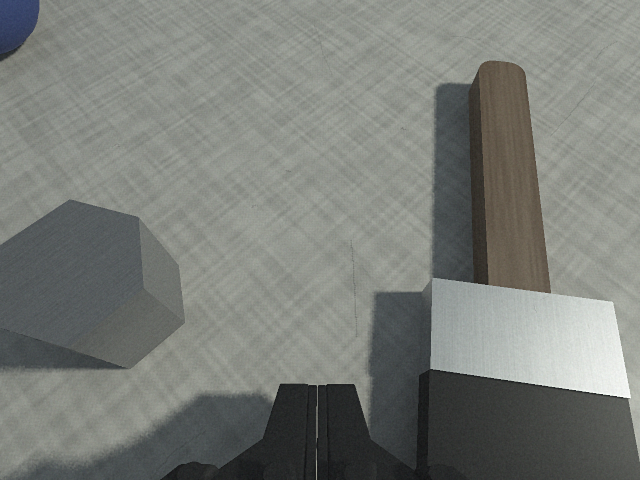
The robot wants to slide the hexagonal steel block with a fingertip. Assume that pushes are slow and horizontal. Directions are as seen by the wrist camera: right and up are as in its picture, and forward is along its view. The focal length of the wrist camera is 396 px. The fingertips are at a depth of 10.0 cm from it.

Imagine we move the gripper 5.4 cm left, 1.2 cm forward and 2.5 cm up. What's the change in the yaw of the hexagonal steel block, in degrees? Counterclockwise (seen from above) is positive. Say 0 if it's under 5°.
0

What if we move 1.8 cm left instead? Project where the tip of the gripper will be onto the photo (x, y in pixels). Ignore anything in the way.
[244, 414]

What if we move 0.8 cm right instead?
[350, 414]

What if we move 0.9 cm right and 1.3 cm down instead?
[352, 464]

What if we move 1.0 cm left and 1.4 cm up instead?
[278, 358]

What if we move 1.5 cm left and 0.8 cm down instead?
[257, 447]
